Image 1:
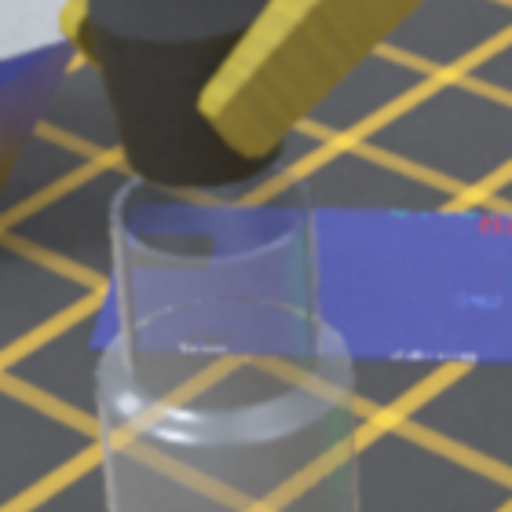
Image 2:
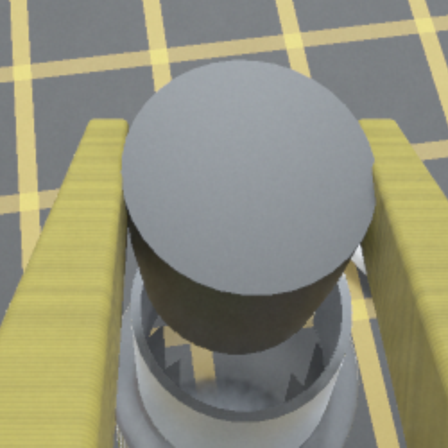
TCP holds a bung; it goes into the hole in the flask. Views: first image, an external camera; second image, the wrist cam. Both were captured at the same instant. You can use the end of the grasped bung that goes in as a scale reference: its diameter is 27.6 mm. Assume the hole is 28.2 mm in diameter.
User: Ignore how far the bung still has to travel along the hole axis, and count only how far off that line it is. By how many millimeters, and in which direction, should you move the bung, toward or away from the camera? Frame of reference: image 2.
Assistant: 1.3 mm toward the camera
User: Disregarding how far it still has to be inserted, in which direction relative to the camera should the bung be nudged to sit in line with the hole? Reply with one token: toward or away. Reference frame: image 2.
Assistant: toward
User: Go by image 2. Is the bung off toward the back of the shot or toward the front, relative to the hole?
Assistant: Toward the back
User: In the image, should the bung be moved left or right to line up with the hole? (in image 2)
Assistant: Right
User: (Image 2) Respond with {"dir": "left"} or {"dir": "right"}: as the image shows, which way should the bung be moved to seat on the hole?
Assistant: {"dir": "right"}
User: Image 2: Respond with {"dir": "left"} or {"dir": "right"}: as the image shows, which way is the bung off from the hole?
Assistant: {"dir": "left"}
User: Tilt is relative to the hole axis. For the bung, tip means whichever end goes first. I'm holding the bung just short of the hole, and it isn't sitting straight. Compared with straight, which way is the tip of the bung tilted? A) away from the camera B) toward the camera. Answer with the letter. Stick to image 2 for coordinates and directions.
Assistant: B
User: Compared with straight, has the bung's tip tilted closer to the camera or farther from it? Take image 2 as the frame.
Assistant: Closer to the camera.
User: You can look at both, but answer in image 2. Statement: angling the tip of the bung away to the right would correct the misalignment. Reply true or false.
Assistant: true
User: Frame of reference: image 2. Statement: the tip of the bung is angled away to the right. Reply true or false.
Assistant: false
